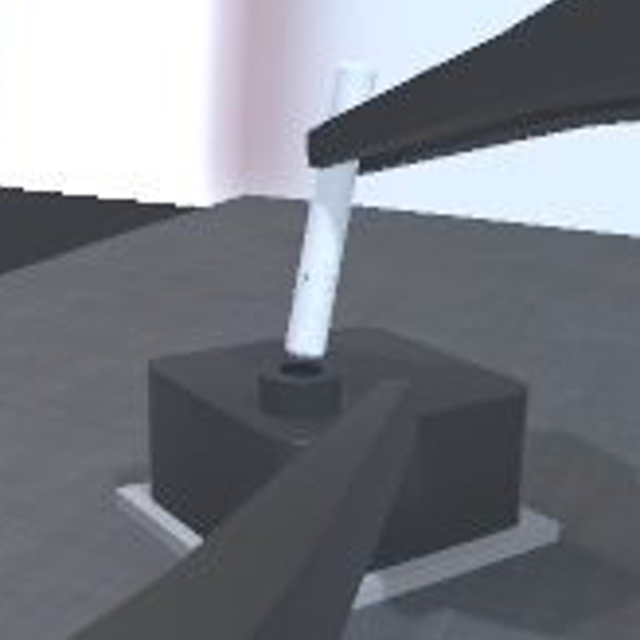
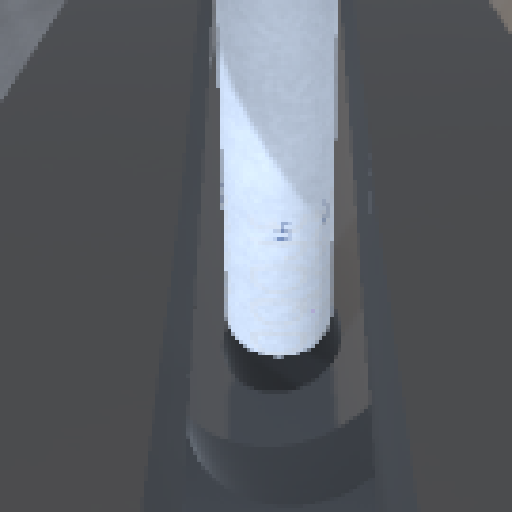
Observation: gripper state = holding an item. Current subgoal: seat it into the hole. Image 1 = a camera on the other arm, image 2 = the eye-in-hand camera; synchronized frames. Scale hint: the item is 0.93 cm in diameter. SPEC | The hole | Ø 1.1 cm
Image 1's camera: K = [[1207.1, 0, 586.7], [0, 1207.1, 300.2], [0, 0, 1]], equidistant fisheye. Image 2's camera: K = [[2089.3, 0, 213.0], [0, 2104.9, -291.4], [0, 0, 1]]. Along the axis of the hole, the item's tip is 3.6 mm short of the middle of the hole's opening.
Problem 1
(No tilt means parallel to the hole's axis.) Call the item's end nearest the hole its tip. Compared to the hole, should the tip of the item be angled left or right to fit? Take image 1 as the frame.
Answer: Right.

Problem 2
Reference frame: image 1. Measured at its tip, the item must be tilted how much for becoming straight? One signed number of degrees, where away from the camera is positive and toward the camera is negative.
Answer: +8°

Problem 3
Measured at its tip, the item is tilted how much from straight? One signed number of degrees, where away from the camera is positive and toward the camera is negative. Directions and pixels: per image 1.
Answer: -8°
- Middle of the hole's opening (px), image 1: [300, 369]
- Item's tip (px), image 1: [304, 355]
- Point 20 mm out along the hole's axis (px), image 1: [303, 287]
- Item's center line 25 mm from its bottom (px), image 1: [322, 251]
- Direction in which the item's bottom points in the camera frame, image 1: [-0.19, 0.98, 0.07]
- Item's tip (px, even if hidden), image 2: [278, 319]
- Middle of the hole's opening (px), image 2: [282, 339]
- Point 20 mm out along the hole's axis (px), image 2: [235, 193]
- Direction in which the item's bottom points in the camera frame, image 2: [0.02, 0.79, 0.61]
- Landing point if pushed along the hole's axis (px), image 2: [286, 343]
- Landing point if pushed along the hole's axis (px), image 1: [303, 369]
